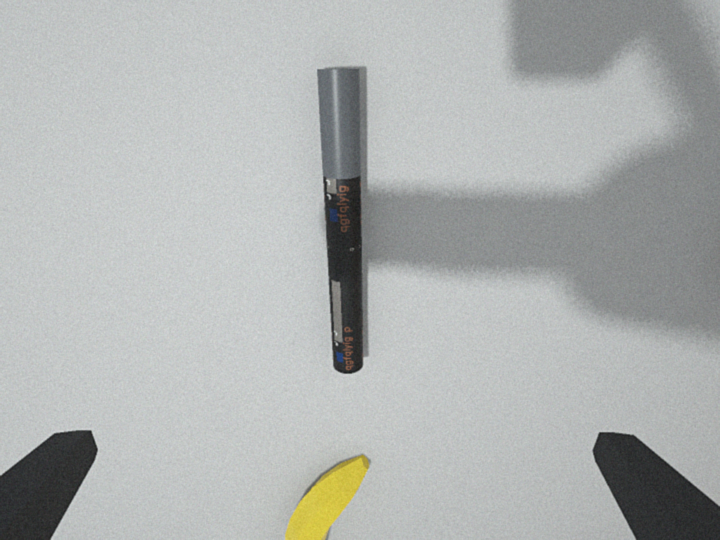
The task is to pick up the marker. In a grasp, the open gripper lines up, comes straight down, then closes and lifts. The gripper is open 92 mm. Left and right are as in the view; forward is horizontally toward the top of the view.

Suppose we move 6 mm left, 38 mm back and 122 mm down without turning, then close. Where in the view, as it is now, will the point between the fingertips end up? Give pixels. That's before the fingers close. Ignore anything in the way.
(340, 293)

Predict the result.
It's held firmly, and lifts cleanly.

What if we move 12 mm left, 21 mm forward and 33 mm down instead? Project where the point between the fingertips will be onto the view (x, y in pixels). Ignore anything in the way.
(297, 260)

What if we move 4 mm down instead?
(348, 423)

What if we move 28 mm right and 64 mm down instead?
(439, 279)

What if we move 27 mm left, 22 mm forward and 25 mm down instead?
(223, 273)
